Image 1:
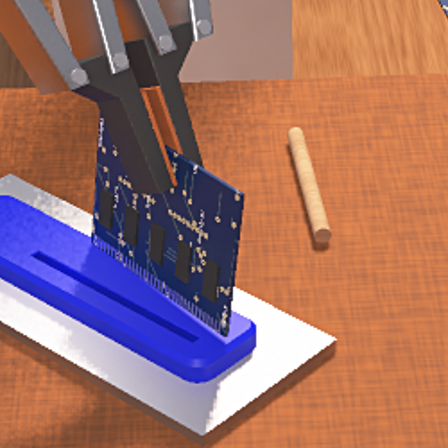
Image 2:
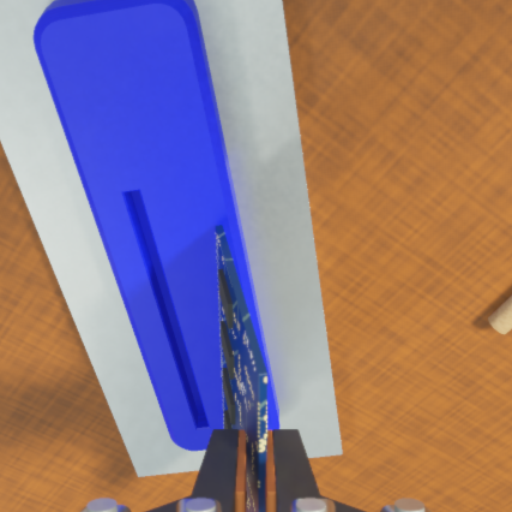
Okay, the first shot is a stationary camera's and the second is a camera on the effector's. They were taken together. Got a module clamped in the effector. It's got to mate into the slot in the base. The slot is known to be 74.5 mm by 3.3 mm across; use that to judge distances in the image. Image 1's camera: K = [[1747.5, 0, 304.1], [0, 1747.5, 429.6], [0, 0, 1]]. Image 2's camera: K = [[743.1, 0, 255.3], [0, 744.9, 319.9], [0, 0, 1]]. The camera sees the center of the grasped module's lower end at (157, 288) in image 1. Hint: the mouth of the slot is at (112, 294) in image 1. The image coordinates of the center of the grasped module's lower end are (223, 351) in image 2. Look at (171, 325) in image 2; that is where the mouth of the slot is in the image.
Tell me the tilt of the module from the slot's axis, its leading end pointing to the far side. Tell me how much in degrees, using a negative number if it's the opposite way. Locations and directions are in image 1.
-7
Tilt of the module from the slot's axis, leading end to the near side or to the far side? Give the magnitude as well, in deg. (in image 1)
7 degrees to the near side
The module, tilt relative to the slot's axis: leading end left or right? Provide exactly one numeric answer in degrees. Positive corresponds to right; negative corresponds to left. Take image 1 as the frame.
-8
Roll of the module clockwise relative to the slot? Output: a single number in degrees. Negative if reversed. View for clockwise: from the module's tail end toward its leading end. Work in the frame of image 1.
9
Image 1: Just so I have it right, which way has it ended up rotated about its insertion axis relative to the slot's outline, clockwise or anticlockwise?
Clockwise
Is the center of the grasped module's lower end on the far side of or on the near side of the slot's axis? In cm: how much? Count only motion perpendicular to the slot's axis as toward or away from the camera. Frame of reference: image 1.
0.05 cm to the far side
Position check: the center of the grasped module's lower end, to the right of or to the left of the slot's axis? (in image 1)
right
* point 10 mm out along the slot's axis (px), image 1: (110, 269)
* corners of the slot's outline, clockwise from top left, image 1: (31, 255), (38, 250), (199, 337), (192, 341)
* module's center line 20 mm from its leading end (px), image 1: (162, 233)
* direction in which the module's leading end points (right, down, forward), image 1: [-0.12, 0.84, 0.53]
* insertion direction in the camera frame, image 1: [0.00, 0.76, 0.64]
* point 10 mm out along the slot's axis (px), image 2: (168, 353)
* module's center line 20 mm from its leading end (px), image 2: (237, 407)
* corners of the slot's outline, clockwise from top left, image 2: (123, 193), (138, 191), (208, 427), (197, 429)
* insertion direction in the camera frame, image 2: [-0.01, -0.63, 0.77]
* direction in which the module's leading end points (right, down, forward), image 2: [-0.19, -0.61, 0.77]
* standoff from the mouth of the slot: 0.10 cm
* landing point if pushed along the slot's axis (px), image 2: (223, 348)
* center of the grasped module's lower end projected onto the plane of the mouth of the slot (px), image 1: (157, 290)
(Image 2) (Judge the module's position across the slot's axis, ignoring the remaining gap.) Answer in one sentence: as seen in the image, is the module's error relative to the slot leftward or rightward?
Its error is rightward.
